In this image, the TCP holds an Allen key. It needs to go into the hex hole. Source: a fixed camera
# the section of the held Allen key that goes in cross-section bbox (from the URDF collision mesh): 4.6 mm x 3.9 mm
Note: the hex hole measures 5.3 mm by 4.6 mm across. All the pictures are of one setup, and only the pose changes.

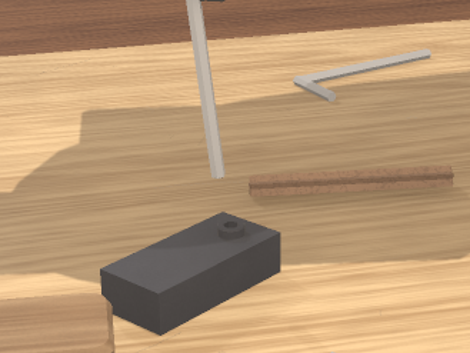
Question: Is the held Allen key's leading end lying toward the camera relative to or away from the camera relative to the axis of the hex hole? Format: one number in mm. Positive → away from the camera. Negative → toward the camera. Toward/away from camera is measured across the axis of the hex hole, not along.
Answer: 3.1
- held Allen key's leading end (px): (218, 176)

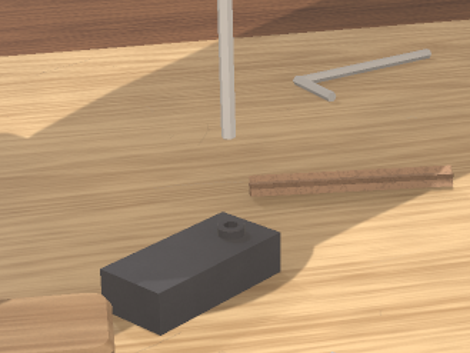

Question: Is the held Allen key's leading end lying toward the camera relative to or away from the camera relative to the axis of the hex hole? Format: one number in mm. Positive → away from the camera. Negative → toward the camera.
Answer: 0.0
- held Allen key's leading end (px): (228, 137)

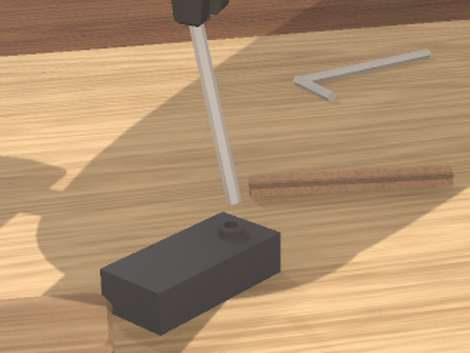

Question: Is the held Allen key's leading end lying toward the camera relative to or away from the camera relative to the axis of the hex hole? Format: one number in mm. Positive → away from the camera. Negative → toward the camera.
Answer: -1.2
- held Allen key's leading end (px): (234, 203)

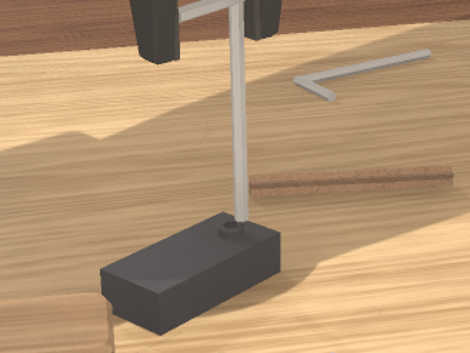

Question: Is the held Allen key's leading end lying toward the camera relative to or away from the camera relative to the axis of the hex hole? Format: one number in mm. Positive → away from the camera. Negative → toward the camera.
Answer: 0.1
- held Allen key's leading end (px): (241, 219)

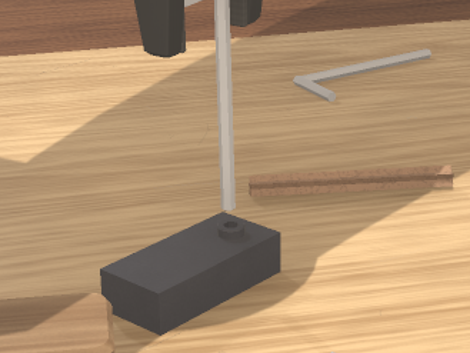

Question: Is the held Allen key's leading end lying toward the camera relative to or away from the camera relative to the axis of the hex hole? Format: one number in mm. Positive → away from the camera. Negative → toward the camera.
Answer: -1.2
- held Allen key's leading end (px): (228, 208)

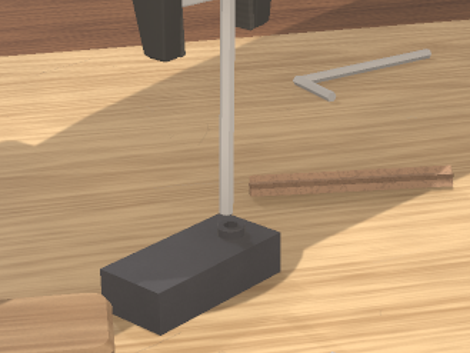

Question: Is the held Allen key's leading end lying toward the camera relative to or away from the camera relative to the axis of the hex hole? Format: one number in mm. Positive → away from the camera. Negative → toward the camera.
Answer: 2.1
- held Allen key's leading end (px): (226, 213)

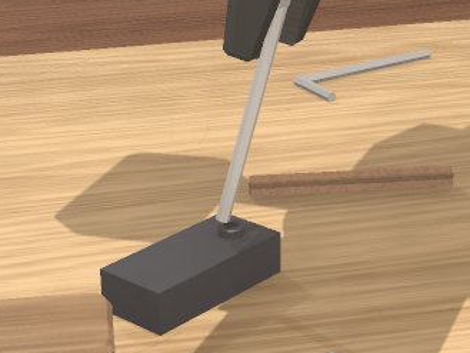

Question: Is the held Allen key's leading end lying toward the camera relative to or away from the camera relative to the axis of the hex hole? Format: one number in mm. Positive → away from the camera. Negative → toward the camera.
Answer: -2.3
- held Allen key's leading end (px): (222, 220)
